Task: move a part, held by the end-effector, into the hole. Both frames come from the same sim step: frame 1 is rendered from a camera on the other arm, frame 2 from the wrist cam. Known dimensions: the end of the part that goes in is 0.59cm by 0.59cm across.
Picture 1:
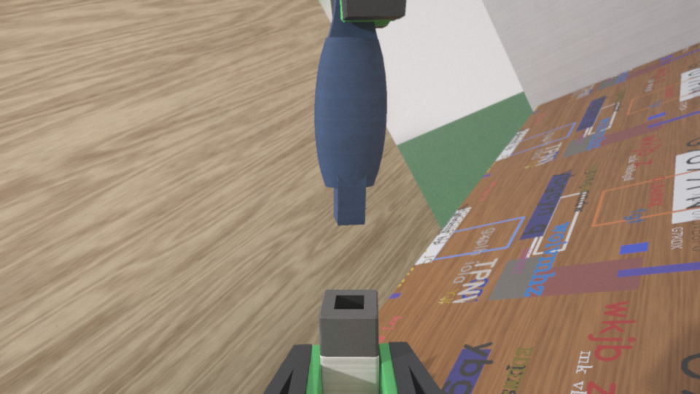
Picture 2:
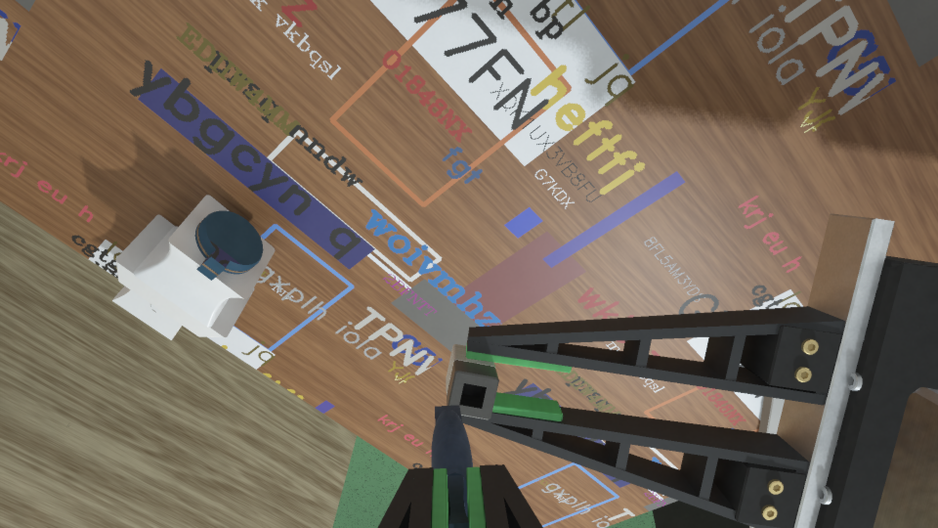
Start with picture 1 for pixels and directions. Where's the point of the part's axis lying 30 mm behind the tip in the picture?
[351, 78]

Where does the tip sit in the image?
[348, 220]

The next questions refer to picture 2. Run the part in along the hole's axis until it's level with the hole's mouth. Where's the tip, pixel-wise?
[446, 391]

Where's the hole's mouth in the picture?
[473, 396]

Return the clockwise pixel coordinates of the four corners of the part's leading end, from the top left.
[434, 405], [459, 404], [460, 428], [435, 429]

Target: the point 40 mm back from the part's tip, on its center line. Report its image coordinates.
[456, 509]

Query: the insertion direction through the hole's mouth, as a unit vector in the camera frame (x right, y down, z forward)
[-0.05, -0.17, 0.98]

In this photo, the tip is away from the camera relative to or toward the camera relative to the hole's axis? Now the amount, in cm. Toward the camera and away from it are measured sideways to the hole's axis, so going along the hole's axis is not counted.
toward, 0.2 cm

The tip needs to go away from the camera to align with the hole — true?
yes

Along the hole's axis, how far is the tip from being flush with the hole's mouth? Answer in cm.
1.6 cm

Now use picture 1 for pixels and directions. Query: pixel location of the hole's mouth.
[349, 301]

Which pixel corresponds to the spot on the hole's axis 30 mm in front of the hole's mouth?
[345, 161]

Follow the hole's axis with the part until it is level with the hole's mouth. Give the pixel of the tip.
[350, 286]

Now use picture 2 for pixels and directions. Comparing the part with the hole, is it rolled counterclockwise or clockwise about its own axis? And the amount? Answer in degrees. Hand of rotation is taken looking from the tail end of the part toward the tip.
counterclockwise, 13°

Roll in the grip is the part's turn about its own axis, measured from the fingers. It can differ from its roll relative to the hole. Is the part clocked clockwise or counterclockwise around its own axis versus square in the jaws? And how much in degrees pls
0°

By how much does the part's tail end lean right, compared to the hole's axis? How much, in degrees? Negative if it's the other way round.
+2

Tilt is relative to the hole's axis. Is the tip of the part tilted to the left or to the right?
The tip is tilted to the left.

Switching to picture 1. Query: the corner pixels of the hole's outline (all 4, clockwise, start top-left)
[336, 294], [364, 294], [363, 309], [333, 309]

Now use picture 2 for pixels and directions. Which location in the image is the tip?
[447, 417]

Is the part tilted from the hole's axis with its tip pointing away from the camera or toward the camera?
away

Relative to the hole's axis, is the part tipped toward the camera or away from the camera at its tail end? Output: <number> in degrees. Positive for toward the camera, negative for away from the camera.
+2

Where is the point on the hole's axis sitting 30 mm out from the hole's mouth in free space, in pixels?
[480, 451]
